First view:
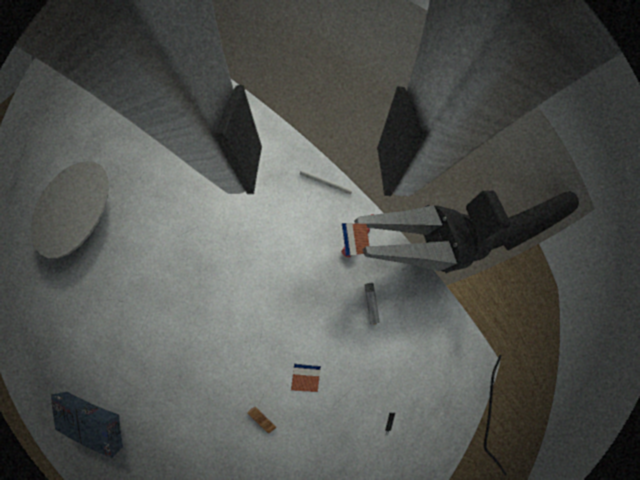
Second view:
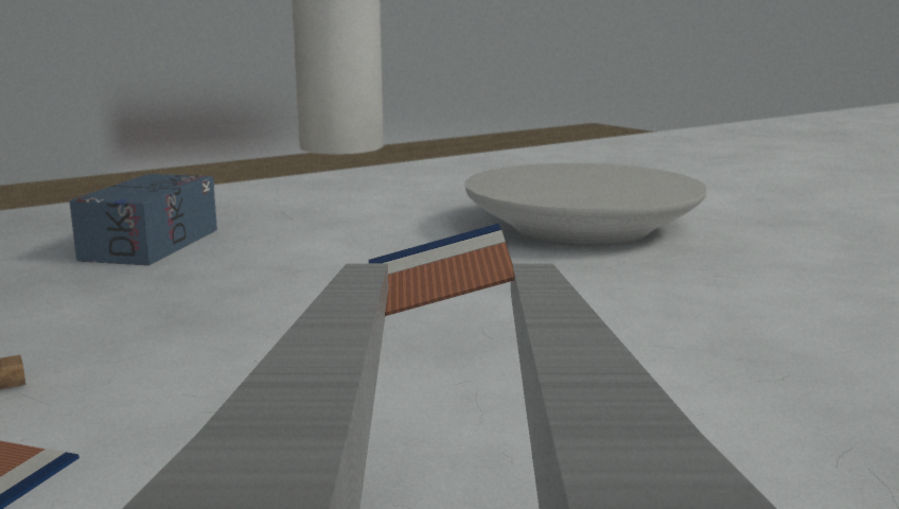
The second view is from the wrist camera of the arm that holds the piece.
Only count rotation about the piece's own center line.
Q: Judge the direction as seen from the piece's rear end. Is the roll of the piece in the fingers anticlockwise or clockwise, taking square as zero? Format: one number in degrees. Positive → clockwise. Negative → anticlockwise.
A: -15

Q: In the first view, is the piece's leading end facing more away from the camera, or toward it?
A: toward

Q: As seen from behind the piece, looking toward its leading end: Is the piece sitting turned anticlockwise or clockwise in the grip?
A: anticlockwise
